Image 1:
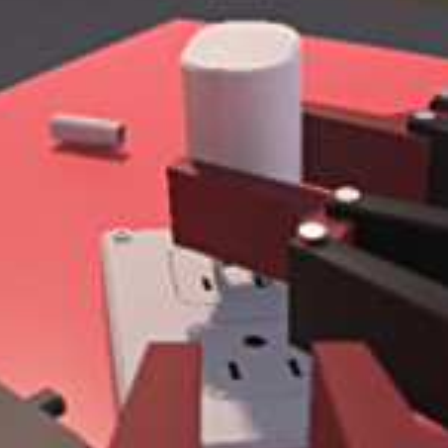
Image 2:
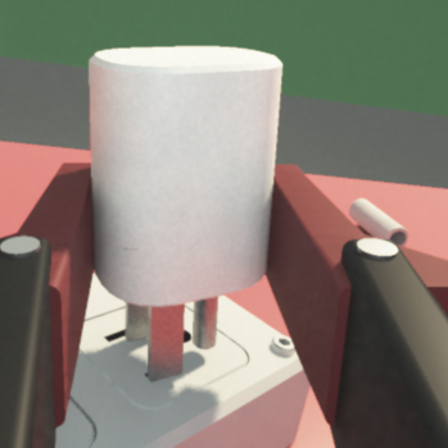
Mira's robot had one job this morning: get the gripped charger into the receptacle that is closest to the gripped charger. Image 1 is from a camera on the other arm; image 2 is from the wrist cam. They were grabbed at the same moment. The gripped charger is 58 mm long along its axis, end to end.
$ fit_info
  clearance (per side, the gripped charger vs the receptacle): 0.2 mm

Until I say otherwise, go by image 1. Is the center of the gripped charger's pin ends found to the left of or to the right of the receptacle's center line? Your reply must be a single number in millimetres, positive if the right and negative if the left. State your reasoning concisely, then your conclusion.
Tip at (248, 266), receptacle at (229, 273)
Gap along the axis ≈ 1.5 mm
Pushed straight in, it lands at (248, 271)
Its miss has a component of 18.7 px to the right
Scale that way ≈ 4.08 px/mm
Offset = 18.7 / 4.08 = 4.6 mm
Final answer: +4.6
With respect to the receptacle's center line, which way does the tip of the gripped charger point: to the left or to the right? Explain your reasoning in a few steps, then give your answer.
Tip at (248, 266)
50 mm back along its center line: (242, 76)
If it were straight, that would be at (259, 67)
The difference has a component of 16.4 px to the left
At about 4.53 px/mm, that's 16.4 / 4.53 = 3.6 mm
Its rear end leans asin(3.6 / 50) = 4° that way, so its tip points to the right
Final answer: Right
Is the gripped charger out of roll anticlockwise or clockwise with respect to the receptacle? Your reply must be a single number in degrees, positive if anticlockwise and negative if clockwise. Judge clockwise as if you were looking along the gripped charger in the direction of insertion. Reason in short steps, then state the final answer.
Across its tip, its midline runs from (219, 264) to (277, 268)
Matched to the receptacle, that would run from (219, 269) to (276, 262)
So it's rolled about 20° clockwise
Final answer: -20
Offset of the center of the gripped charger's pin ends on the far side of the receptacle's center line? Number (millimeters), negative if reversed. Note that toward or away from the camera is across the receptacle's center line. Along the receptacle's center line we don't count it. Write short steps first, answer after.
Image 1: tip at (248, 266), receptacle at (229, 273)
Image 2: tip at (176, 350), receptacle at (158, 344)
Let g be the gap along the axis, d the offset away from image 1's camera, and s the offset to the right in image 1
s ≈ 4.6 mm
In image 1 it looks 1.9 mm out along the axis: 0.89 g + 0.46 d - 0.01 s = 1.9
In image 2 it looks 3.7 mm across the axis (right is positive): 0.8 d + 0.59 s = 3.7
Solving: g = 1.5 mm, d = 1.2 mm
Final answer: +1.2
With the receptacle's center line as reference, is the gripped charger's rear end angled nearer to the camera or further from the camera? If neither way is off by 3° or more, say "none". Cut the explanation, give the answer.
Nearer
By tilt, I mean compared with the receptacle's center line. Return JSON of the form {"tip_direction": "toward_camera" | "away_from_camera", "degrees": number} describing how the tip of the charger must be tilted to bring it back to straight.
{"tip_direction": "toward_camera", "degrees": 7}
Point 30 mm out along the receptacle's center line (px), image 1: (234, 157)
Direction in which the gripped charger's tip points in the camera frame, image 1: [0.04, 0.81, 0.59]
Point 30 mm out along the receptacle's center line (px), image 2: (183, 207)
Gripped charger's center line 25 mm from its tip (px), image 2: (180, 233)
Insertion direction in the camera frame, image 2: [-0.16, 0.95, 0.28]
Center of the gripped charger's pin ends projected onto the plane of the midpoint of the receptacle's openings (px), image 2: (175, 356)
